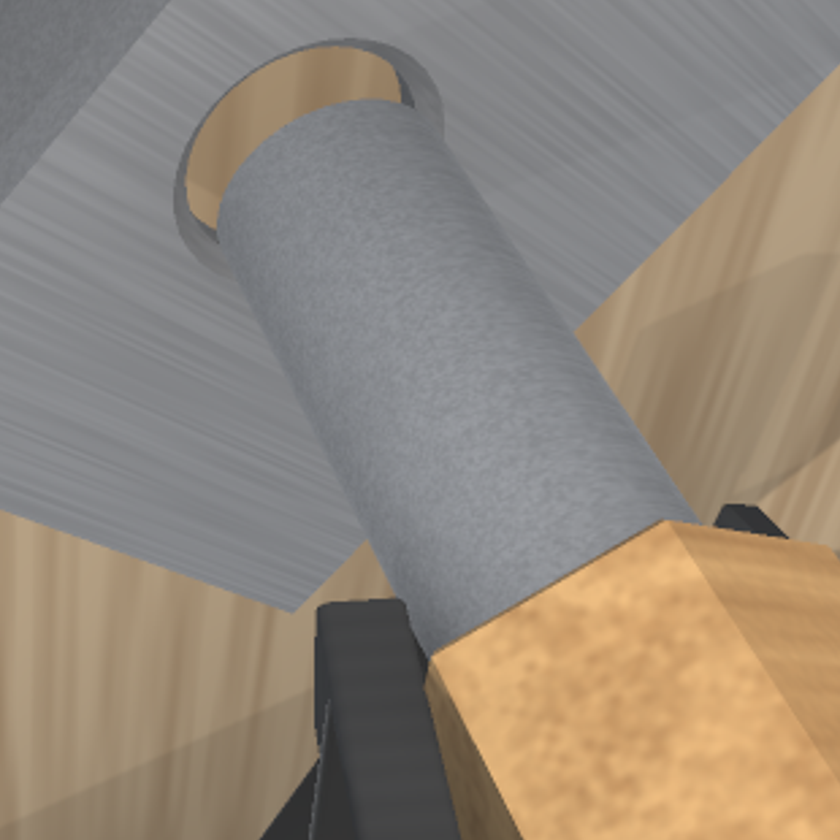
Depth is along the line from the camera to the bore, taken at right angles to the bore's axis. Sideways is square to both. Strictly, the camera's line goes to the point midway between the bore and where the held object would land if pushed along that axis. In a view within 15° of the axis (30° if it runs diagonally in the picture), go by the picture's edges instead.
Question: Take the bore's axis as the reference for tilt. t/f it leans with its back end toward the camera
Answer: false
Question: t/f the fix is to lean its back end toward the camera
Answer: true
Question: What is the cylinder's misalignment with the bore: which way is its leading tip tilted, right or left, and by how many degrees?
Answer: Right, 4.2 degrees
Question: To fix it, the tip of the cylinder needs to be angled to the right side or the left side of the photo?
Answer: It needs to be angled to the left side.
